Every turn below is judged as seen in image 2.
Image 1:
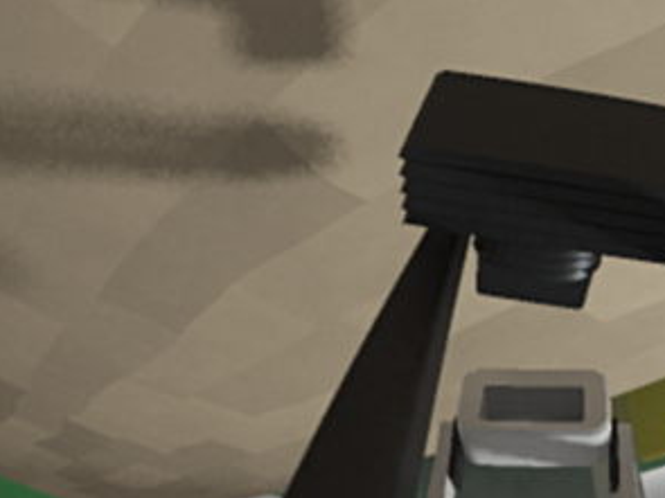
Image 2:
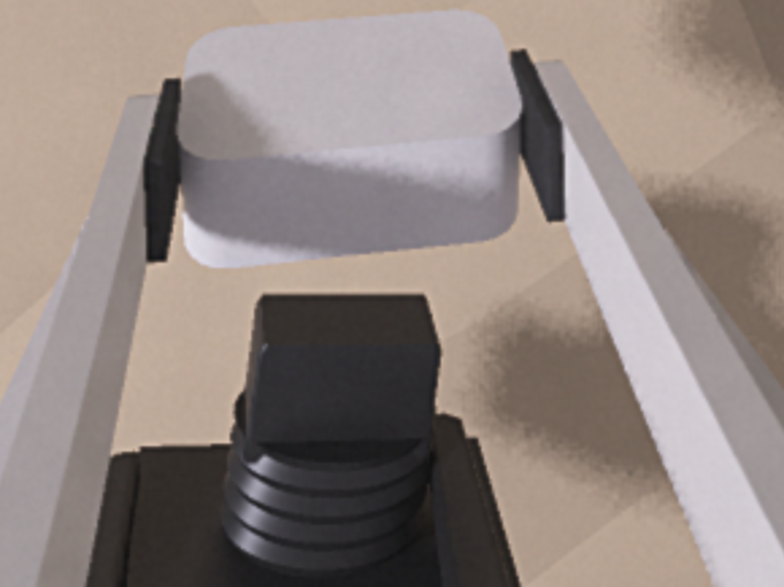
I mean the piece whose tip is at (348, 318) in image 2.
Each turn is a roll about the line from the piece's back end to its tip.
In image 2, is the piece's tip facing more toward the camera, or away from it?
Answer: Toward
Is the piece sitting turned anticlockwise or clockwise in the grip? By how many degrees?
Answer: Anticlockwise, 4 degrees
